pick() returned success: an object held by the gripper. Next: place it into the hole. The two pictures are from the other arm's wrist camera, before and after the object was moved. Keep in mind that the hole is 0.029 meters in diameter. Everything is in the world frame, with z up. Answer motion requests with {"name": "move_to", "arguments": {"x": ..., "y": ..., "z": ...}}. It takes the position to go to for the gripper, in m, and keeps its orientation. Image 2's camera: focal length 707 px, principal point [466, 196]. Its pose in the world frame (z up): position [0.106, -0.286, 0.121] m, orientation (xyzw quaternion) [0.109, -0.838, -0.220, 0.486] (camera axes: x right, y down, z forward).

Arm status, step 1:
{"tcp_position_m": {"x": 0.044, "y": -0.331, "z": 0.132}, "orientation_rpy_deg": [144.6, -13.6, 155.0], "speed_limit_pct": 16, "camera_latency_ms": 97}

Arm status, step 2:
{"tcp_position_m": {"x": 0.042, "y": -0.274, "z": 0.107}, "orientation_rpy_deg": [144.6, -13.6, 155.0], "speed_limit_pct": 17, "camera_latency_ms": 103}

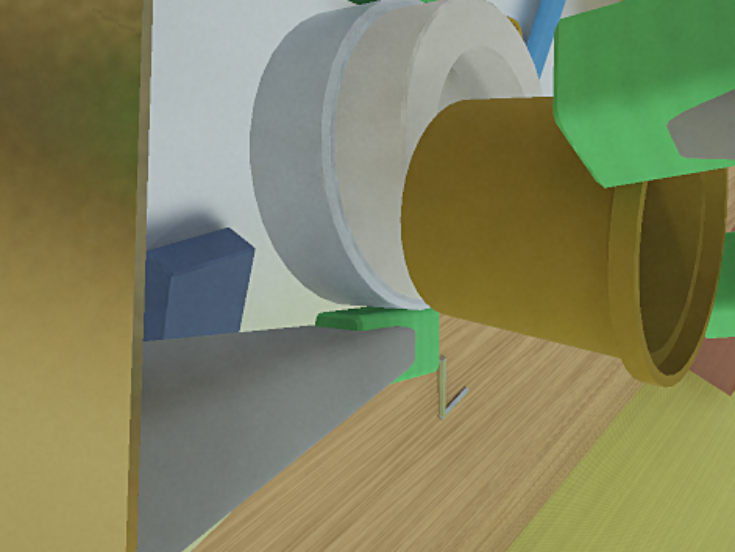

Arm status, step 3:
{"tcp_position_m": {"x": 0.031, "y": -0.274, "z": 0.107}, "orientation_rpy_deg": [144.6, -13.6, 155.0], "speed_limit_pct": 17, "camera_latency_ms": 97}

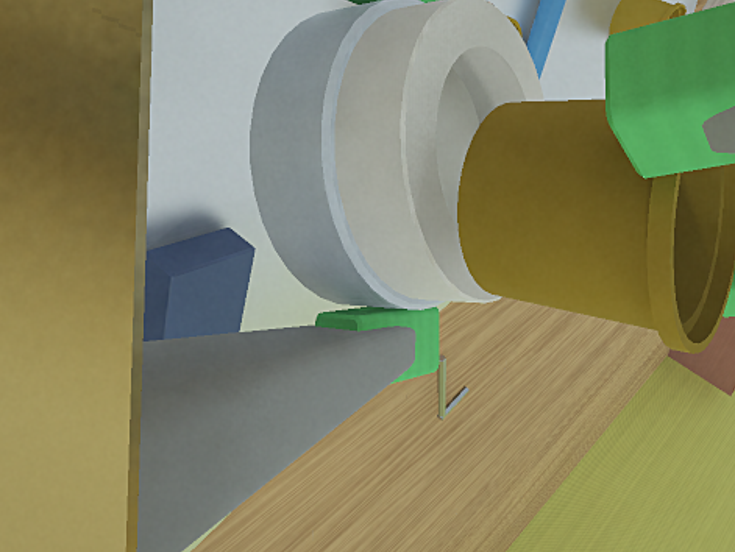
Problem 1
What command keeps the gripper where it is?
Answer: {"name": "move_to", "arguments": {"x": 0.031, "y": -0.274, "z": 0.107}}
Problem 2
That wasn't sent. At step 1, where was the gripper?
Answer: {"x": 0.044, "y": -0.331, "z": 0.132}
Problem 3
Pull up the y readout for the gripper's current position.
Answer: -0.274
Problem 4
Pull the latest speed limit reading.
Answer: 17%
